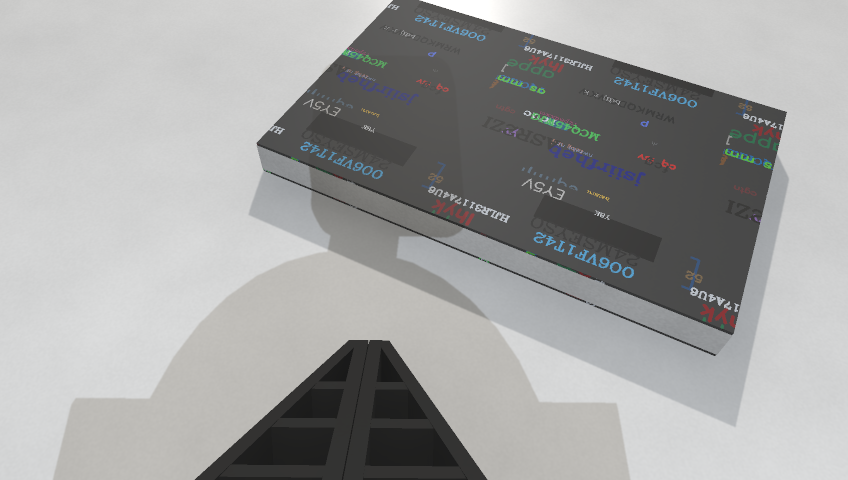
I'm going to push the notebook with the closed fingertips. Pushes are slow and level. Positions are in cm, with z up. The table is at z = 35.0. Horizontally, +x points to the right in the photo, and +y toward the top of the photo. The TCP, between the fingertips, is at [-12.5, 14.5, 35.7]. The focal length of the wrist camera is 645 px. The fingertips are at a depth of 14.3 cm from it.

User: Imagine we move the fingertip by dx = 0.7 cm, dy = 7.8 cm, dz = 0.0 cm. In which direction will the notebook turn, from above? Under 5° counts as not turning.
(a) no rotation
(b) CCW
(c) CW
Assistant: c

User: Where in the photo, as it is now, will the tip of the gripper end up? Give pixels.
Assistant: [407, 124]

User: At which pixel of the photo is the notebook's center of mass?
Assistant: [527, 141]

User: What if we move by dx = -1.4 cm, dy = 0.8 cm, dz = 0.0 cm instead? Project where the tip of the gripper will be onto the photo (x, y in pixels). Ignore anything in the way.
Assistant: [310, 333]

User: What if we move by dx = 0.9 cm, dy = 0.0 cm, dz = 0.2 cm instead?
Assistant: [409, 361]

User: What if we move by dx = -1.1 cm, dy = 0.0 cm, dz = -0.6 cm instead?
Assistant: [322, 377]

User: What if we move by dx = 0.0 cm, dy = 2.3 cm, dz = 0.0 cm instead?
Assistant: [374, 280]
